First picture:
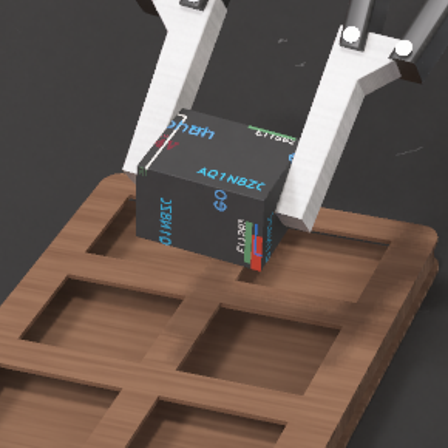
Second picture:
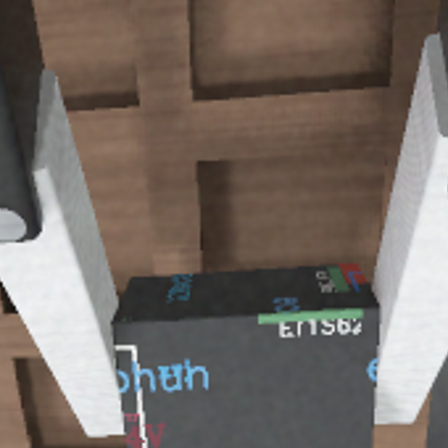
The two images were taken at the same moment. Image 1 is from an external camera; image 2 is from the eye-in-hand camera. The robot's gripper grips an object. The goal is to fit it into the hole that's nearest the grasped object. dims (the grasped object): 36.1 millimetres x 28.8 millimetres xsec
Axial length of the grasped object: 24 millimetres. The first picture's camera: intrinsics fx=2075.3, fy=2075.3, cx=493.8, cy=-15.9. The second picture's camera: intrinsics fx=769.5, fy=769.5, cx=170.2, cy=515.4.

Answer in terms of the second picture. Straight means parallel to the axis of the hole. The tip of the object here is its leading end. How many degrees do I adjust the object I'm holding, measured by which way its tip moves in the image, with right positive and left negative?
7°
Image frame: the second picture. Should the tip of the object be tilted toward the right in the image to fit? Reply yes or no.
yes
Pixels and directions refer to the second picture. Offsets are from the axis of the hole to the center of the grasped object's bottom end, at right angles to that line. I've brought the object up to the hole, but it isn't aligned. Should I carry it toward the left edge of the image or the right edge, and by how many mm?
The right edge, 3.8 mm
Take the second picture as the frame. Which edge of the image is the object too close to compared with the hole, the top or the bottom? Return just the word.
bottom
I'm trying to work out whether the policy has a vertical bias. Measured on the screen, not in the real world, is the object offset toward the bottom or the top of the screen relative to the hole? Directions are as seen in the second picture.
Bottom
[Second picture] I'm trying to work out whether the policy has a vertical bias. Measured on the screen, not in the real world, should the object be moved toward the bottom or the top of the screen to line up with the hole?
Top
